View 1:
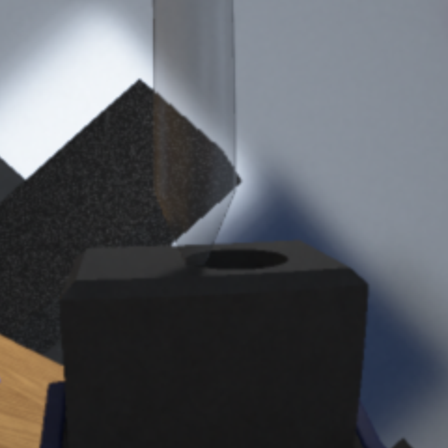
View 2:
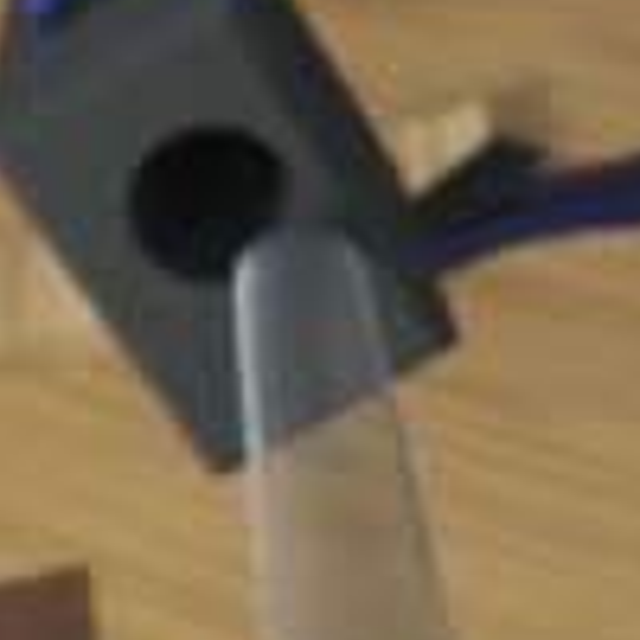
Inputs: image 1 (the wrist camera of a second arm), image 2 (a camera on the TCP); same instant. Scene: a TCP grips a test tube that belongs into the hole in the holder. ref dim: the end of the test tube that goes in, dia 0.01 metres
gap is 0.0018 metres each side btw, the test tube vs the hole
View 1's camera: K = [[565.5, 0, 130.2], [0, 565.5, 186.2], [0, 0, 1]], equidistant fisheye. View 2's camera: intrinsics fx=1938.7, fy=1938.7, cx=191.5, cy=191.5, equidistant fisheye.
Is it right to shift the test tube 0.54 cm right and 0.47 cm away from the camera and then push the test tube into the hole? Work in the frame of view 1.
Yes. It's already straight, so go ahead.
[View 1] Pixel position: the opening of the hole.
(236, 258)
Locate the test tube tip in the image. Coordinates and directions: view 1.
(194, 263)
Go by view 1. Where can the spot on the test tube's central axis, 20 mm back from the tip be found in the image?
(194, 100)
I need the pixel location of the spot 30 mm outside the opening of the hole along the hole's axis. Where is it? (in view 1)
(231, 29)
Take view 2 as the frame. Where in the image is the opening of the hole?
(213, 206)
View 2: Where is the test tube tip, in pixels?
(293, 244)
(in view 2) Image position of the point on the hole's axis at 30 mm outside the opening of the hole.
(230, 377)
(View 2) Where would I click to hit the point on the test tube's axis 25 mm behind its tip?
(316, 382)
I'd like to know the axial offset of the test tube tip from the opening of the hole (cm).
0.04
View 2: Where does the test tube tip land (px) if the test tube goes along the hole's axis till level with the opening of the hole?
(293, 242)
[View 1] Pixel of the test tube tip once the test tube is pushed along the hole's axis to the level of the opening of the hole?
(194, 266)
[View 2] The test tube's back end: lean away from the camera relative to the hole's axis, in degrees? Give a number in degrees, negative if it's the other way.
-1
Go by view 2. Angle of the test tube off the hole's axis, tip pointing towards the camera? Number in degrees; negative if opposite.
-1
